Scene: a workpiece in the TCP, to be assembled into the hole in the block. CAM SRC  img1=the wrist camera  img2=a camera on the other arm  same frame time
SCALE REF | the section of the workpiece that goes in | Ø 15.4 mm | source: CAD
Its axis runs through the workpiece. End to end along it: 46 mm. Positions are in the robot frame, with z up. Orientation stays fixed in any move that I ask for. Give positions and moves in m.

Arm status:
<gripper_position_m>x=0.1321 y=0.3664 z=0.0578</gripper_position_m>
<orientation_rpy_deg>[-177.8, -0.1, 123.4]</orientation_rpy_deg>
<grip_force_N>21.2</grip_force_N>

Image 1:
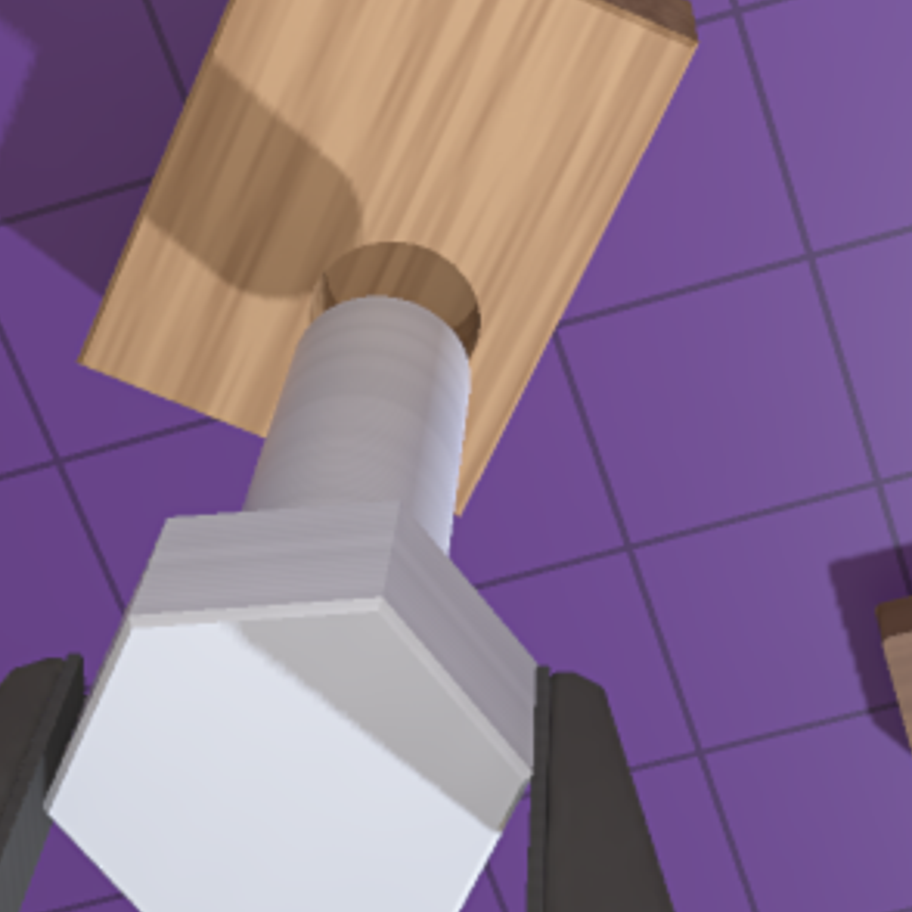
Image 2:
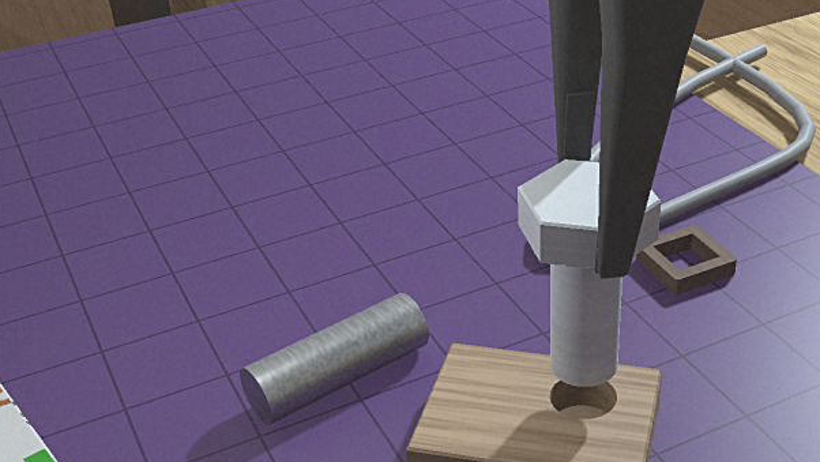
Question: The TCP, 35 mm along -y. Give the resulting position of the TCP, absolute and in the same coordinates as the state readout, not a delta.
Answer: x=0.1321 y=0.3314 z=0.0578
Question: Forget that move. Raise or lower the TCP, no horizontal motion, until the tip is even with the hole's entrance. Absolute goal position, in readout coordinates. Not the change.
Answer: x=0.1321 y=0.3664 z=0.0479
